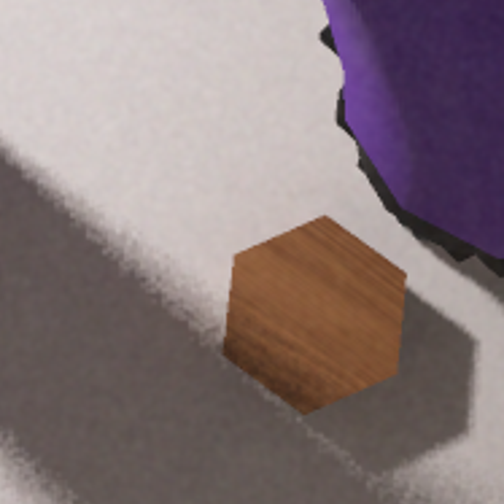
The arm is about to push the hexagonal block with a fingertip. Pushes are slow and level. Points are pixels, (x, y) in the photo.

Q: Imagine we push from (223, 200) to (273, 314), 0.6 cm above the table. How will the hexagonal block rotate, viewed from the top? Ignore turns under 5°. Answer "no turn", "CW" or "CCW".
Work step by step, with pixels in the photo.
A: In the photo, it goes mostly down.
The center of mass is at (314, 315).
The push's line passes left of the center of mass.
Pushing down, left of the center of mass, turns it counterclockwise.
Answer: CCW
